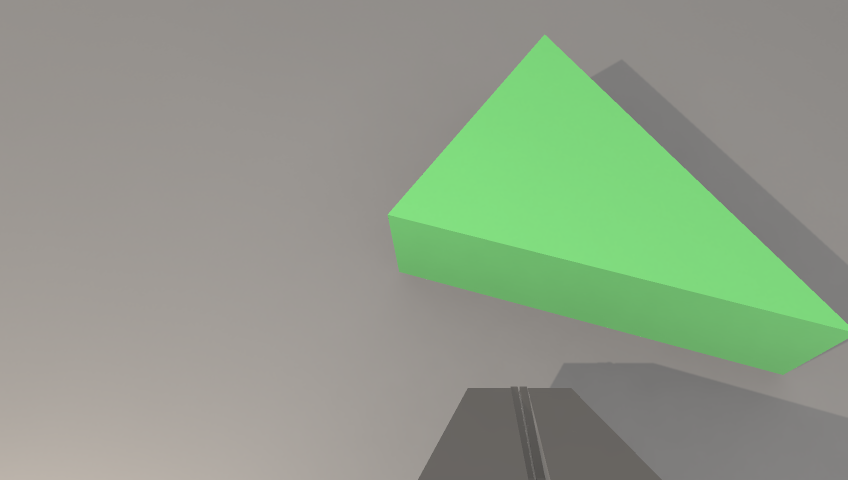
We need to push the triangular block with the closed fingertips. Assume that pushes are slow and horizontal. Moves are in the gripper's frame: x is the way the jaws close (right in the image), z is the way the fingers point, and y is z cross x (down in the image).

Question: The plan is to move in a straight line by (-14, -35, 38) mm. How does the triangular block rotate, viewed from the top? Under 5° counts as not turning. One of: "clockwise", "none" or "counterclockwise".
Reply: clockwise

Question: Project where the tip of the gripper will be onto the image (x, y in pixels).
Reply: (431, 158)

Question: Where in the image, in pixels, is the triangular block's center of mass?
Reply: (571, 214)
